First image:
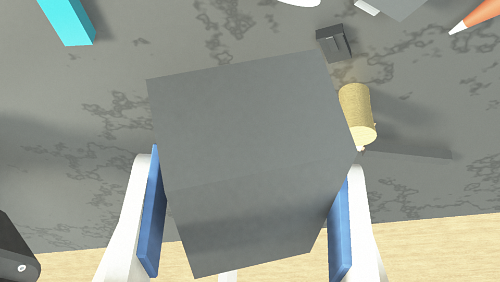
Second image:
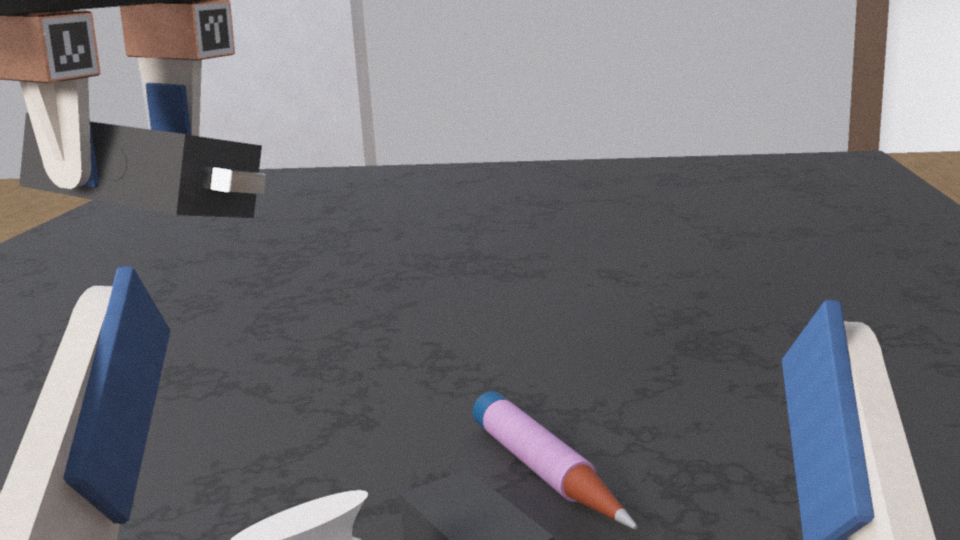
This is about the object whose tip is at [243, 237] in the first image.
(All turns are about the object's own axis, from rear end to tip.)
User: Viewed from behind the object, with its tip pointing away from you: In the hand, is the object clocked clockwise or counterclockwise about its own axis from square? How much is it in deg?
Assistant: Counterclockwise, 16°
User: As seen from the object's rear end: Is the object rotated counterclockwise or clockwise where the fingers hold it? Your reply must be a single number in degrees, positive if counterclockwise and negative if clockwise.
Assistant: 16
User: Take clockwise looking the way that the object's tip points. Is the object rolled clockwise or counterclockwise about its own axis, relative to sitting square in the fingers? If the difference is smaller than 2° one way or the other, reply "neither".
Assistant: Counterclockwise
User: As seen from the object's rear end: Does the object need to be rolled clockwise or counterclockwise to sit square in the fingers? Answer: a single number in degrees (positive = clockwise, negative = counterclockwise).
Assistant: 16
